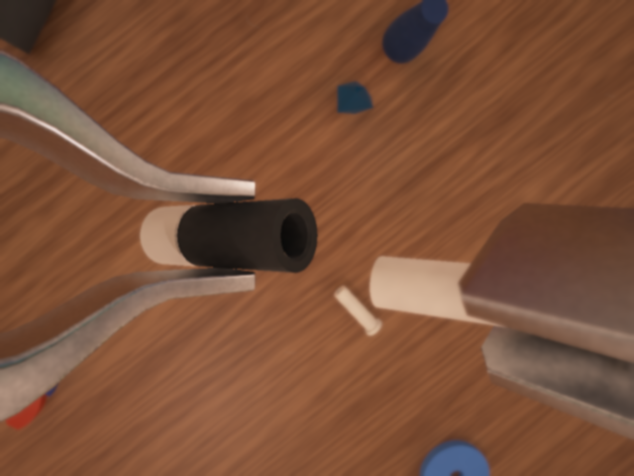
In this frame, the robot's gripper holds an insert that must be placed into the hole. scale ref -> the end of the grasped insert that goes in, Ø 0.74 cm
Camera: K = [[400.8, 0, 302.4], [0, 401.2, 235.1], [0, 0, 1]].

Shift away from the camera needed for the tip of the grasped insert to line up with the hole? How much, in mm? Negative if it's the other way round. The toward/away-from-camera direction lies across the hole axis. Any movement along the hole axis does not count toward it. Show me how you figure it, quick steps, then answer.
Tip at (380, 281), hole at (297, 235)
Gap along the axis ≈ 20.4 mm
Pushed straight in, it lands at (272, 273)
Its miss has a component of 23.0 px towards the camera
Scale that way ≈ 3.4 px/mm
Offset = 23.0 / 3.4 = 6.8 mm
Answer: 6.8
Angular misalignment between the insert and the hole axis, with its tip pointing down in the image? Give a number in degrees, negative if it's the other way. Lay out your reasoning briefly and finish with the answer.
Tip at (380, 281)
10 mm back along its center line: (451, 290)
If it were straight, that would be at (450, 286)
The difference has a component of 3.5 px down in the image
At about 7.65 px/mm, that's 3.5 / 7.65 = 0.5 mm
Its tail end leans asin(0.5 / 10) = 3° that way, so its tip points up in the image
Answer: -3
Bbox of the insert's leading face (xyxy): [370, 256, 389, 307]
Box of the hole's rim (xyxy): [282, 212, 309, 258]
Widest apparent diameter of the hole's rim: 46 px
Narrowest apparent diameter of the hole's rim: 27 px
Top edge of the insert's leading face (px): (381, 256)
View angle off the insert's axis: 69 deg
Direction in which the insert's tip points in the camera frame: [-0.84, -0.05, 0.53]
